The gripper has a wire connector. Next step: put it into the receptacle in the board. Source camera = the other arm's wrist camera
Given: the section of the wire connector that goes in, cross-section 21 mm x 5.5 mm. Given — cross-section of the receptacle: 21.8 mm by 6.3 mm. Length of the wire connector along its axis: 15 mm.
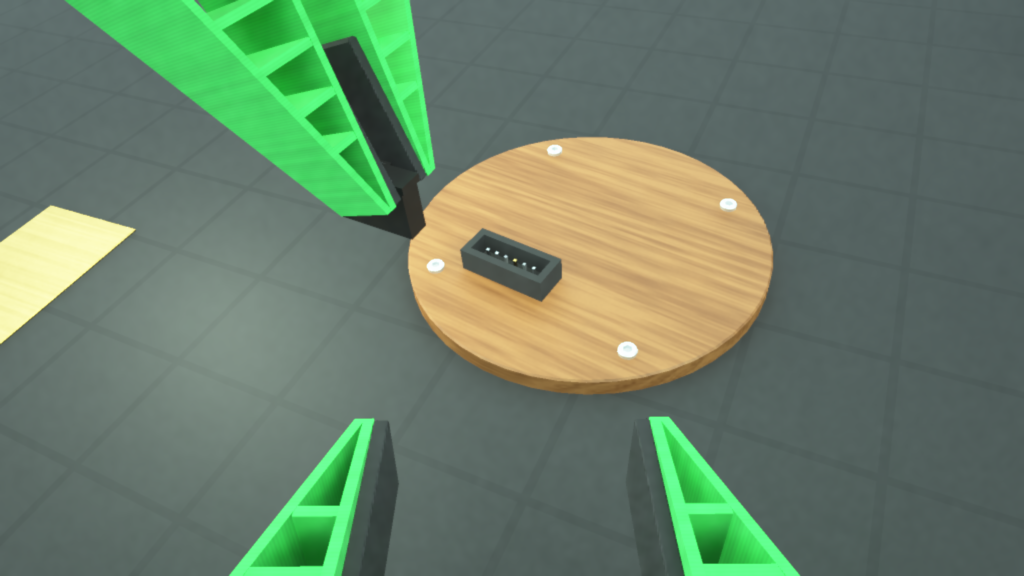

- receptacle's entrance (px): [510, 254]
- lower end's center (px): [383, 221]
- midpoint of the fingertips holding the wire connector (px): [388, 192]
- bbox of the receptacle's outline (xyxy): [470, 234, 550, 275]
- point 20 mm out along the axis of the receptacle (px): [503, 195]
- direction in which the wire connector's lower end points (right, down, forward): [0.08, 0.70, 0.70]
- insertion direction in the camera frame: [0.08, 0.70, 0.71]
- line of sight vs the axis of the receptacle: 47.4 degrees
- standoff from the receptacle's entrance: 24 mm
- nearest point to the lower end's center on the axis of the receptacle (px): [502, 183]
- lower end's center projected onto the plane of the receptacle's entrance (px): [402, 291]
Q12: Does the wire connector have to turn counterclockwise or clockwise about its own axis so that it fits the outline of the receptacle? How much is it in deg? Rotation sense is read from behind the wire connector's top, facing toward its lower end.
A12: clockwise, 4.7 degrees
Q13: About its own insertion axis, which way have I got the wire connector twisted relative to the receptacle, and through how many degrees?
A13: Counterclockwise, through 4.7 degrees.
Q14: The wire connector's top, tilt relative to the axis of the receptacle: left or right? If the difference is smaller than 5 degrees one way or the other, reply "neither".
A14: neither
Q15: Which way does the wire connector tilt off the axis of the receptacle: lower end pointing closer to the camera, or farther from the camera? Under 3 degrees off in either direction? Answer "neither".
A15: neither
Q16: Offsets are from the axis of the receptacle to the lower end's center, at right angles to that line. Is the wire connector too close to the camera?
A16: Yes.
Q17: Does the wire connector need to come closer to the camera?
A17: No.
